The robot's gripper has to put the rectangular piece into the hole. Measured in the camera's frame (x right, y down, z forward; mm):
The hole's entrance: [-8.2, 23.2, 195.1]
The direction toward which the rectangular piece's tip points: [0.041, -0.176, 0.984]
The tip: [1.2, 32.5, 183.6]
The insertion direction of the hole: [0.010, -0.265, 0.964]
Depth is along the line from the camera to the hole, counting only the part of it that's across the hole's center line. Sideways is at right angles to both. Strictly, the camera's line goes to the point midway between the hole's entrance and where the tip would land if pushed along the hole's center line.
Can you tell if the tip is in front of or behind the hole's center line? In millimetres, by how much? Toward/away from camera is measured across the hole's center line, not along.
Behind, 5.2 mm
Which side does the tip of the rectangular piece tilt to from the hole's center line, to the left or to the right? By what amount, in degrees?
Right, 2 deg
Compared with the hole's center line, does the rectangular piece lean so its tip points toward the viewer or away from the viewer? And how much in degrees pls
Away, 5 deg
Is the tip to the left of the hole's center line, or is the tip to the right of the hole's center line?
Right
